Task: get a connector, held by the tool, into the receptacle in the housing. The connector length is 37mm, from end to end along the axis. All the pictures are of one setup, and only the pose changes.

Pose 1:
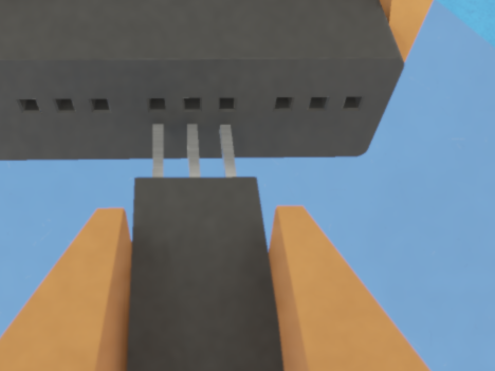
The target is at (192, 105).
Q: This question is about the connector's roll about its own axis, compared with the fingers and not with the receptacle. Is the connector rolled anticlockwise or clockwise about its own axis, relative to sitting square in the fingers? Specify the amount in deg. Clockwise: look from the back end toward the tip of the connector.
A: clockwise, 4 degrees
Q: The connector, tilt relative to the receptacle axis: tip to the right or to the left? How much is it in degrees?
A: left, 3 degrees
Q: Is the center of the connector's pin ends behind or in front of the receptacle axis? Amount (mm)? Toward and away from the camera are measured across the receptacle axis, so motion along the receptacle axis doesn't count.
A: behind, 4.4 mm
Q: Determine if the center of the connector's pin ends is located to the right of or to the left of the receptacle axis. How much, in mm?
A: left, 0.1 mm
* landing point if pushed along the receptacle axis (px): (191, 125)

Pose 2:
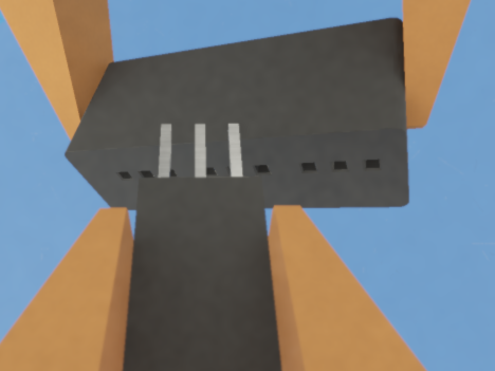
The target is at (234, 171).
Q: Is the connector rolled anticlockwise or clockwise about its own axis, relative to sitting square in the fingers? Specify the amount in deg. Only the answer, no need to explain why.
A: 0 degrees
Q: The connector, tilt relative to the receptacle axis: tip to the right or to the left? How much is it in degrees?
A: left, 13 degrees
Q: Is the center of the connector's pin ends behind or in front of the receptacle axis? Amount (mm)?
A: in front, 13.4 mm
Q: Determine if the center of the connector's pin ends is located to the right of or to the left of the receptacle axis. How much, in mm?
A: left, 7.4 mm
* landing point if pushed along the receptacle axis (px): (204, 112)

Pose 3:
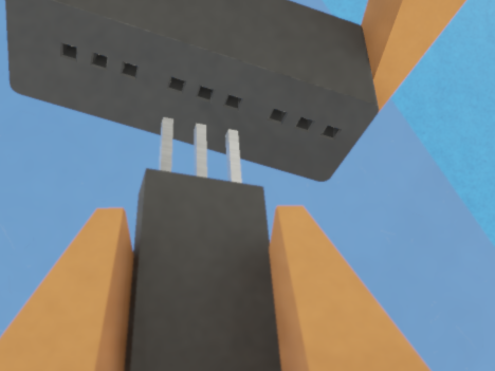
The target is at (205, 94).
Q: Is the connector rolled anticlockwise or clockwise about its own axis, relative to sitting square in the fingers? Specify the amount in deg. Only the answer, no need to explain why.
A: clockwise, 16 degrees
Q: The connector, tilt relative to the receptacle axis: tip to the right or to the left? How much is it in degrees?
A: left, 9 degrees
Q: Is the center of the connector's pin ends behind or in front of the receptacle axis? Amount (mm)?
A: in front, 2.1 mm
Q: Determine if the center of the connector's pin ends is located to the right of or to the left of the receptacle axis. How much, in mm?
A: right, 0.3 mm
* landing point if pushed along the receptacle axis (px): (208, 84)

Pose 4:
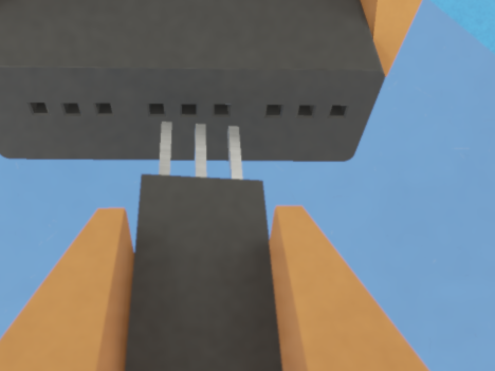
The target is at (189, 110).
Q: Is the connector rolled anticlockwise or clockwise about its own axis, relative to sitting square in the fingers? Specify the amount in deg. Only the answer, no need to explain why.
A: clockwise, 6 degrees
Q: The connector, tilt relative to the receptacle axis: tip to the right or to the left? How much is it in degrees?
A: left, 1 degree
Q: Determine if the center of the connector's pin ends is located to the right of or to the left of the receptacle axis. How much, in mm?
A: right, 1.8 mm
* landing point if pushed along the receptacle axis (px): (200, 110)
